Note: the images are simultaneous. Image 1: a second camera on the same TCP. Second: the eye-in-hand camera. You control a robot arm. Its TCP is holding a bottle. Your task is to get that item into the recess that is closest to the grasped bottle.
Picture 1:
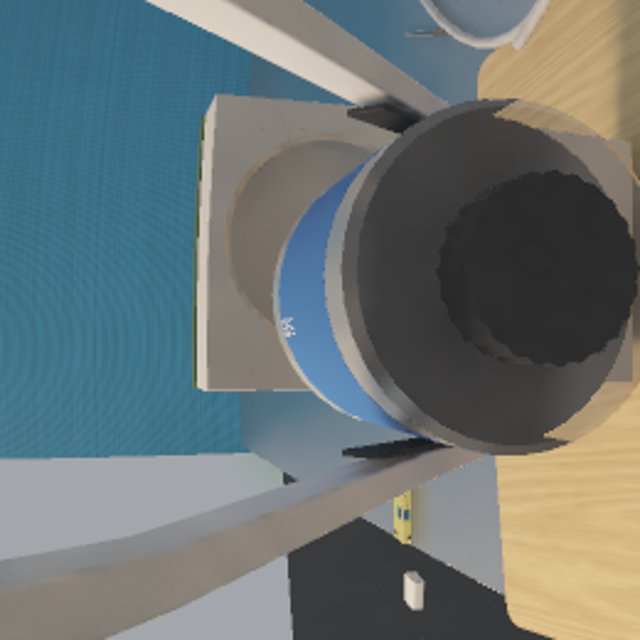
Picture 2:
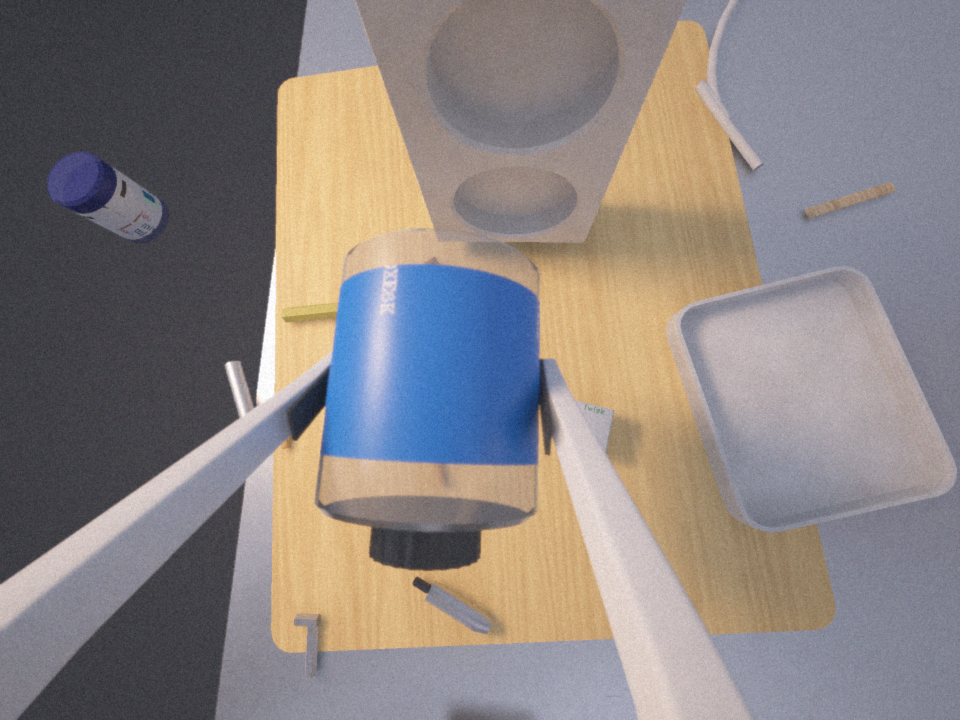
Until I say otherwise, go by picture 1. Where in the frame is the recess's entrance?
(331, 239)
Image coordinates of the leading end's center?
(396, 297)
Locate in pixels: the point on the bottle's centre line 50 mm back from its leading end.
(472, 282)
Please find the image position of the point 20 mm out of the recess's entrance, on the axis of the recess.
(348, 231)
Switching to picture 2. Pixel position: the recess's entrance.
(519, 88)
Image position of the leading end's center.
(443, 275)
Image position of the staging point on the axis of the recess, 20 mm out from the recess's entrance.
(518, 137)
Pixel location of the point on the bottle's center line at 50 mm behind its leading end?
(433, 429)
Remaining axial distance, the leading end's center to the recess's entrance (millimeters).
72.4 mm
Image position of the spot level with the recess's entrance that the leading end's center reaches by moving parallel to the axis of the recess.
(455, 85)
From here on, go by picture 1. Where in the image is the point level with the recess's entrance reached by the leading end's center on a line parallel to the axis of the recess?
(324, 308)
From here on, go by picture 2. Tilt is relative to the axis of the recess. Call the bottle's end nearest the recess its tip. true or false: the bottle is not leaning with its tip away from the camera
false
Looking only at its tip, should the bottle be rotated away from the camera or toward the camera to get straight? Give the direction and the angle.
Toward the camera, 2°
